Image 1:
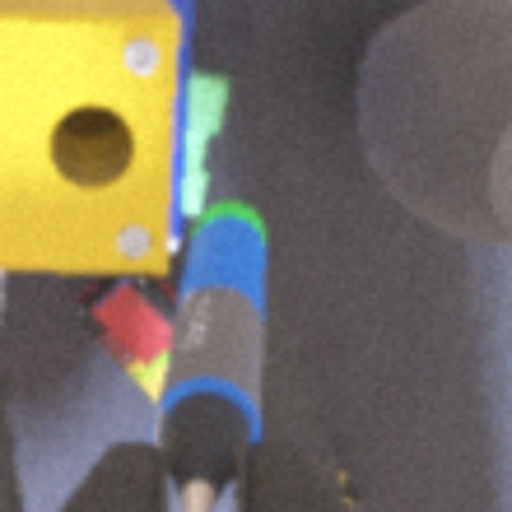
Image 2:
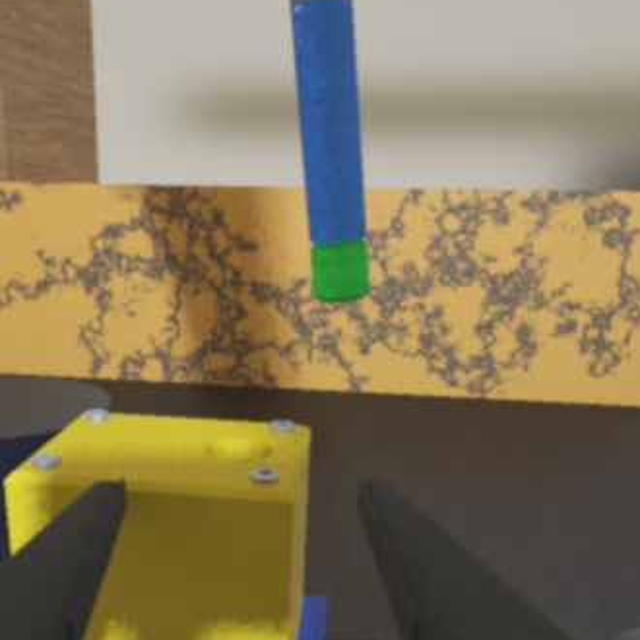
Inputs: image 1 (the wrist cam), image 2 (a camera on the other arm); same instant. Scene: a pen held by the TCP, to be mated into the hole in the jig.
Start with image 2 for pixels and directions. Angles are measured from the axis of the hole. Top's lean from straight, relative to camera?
2° away from the camera.
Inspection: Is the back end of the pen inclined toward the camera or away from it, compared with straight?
The back end is inclined 2° away from the camera.
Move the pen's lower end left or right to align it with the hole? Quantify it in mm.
Left, 17 mm
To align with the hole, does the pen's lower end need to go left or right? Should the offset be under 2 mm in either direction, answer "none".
Left
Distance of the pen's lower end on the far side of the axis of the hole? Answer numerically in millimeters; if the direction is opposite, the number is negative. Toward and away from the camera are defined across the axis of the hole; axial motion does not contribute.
-7
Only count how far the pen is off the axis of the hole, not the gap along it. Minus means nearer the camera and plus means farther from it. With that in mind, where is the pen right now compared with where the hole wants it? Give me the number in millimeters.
-7 mm
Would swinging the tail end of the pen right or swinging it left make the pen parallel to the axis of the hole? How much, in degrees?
Right, 7 degrees
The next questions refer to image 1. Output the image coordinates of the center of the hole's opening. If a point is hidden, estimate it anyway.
[91, 146]
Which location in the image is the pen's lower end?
[229, 235]
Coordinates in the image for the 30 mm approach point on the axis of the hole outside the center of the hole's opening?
[95, 191]
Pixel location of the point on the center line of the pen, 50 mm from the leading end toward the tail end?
[216, 344]
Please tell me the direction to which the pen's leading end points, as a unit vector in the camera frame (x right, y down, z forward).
[0.05, -0.31, 0.95]
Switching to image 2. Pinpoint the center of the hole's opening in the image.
[238, 450]
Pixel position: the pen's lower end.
[342, 299]
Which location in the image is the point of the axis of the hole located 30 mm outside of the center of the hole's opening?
[240, 291]
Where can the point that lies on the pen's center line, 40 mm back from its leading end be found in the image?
[323, 34]
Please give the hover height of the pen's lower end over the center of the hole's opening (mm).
30 mm
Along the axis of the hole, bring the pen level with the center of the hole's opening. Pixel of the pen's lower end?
[332, 467]
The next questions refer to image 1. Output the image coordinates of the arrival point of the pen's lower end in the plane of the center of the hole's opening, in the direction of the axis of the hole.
[209, 186]
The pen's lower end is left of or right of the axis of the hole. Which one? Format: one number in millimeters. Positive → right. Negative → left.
18
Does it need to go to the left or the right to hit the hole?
left
